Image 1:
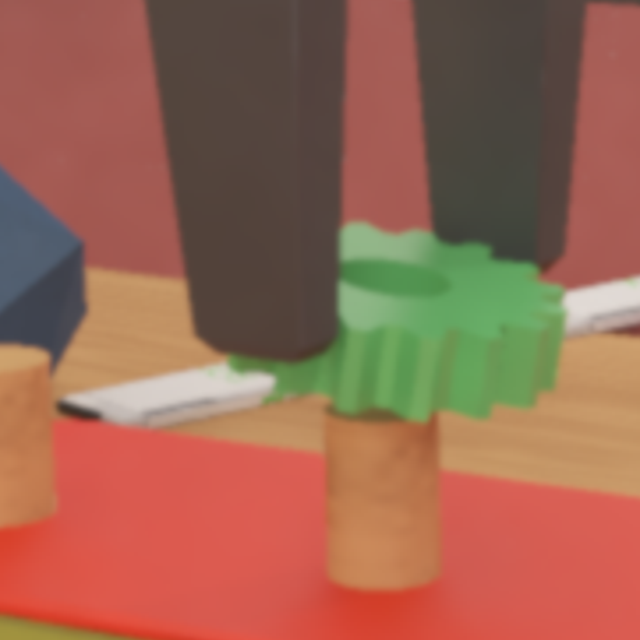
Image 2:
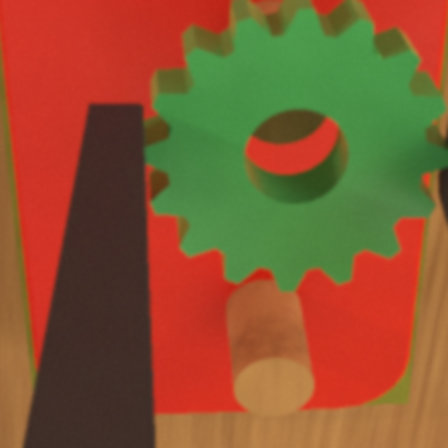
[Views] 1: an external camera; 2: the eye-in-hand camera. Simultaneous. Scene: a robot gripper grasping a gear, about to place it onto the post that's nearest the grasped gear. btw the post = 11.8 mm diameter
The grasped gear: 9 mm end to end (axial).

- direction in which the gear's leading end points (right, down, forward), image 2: [0.00, -0.39, 0.92]
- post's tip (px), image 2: (283,106)
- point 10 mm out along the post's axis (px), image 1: (378,313)
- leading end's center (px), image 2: (288,129)
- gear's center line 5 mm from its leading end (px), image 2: (293,145)
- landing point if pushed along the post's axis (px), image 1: (381,408)
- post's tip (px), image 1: (380,408)
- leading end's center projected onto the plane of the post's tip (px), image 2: (283,105)
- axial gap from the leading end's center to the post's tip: 5.5 mm

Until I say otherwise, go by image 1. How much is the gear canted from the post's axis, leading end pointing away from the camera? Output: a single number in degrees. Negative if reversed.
+5

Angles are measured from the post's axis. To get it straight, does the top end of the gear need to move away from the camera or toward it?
Away

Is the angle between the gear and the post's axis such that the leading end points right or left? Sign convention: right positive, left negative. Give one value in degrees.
-9

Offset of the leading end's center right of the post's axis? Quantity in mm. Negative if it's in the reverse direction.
+0.1
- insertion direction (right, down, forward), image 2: [-0.01, -0.55, 0.83]
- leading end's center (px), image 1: (380,356)
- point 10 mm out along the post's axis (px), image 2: (292,150)

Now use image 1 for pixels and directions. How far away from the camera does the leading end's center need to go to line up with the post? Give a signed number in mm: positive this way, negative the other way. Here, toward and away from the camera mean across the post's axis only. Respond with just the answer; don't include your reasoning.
+0.1

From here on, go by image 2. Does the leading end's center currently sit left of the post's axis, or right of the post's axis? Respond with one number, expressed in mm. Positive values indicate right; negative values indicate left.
0.0
